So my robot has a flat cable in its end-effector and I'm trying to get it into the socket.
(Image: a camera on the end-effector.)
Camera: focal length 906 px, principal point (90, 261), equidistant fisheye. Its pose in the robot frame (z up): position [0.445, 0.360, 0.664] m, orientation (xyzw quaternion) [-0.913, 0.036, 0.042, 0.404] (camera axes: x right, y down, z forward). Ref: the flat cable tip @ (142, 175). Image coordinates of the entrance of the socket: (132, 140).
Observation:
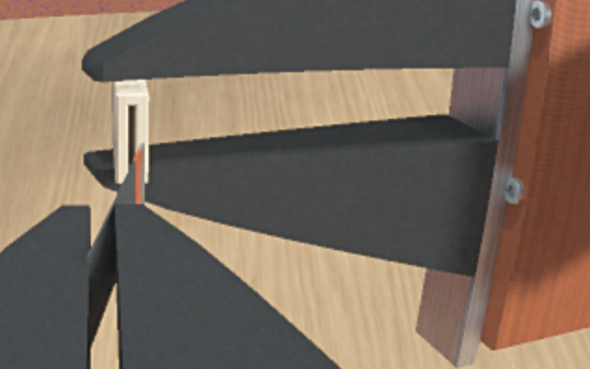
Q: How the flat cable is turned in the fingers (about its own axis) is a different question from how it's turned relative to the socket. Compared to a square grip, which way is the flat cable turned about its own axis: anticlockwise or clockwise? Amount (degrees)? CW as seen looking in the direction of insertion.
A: 0 degrees
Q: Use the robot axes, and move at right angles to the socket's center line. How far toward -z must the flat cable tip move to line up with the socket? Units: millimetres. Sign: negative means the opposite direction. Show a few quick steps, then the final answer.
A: Move to the right ≈ -0.8 mm, along [1.00, 0.01, 0.05]
Move away from the viewer ≈ -3.6 mm, along [0.05, -0.28, -0.96]
z: -0.8 × 0.05 + -3.6 × -0.96 = 3.4 mm
=> -3.4
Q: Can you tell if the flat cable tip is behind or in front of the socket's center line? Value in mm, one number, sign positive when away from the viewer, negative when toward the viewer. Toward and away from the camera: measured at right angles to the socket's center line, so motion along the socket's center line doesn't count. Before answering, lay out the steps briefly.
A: Tip at (142, 175), socket at (132, 140)
Gap along the axis ≈ 5.5 mm
Pushed straight in, it lands at (140, 162)
Its miss has a component of 23.4 px away from the viewer
Scale that way ≈ 6.47 px/mm
Offset = 23.4 / 6.47 = 3.6 mm
=> +3.6
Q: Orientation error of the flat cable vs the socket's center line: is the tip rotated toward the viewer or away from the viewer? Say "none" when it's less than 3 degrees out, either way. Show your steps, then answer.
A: Tip at (142, 175)
30 mm back along its center line: (111, 249)
If it were straight, that would be at (157, 272)
The difference has a component of 26.6 px toward the viewer
At about 8.16 px/mm, that's 26.6 / 8.16 = 3.3 mm
Its back end leans asin(3.3 / 30) = 6° that way, so its tip points away from the viewer
=> Away
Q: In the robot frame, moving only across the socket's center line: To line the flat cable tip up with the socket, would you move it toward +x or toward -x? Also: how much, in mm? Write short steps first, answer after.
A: Move to the right ≈ -0.8 mm, along [1.00, 0.01, 0.05]
Move away from the viewer ≈ -3.6 mm, along [0.05, -0.28, -0.96]
x: -0.8 × 1.0 + -3.6 × 0.05 = -1.0 mm
=> 1.0 mm -x
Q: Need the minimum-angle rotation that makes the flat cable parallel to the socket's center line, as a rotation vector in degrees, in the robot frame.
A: [6, 3, 9]
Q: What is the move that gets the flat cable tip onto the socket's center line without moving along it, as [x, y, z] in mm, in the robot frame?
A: [-0.9, 1.0, 3.4]
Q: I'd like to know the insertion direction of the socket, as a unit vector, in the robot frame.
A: [0.00, 0.96, -0.28]
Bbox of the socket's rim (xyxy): [128, 106, 136, 173]
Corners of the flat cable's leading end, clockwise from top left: (141, 142), (144, 142), (144, 208), (140, 208)
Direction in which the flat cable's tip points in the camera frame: [0.17, -0.36, 0.92]
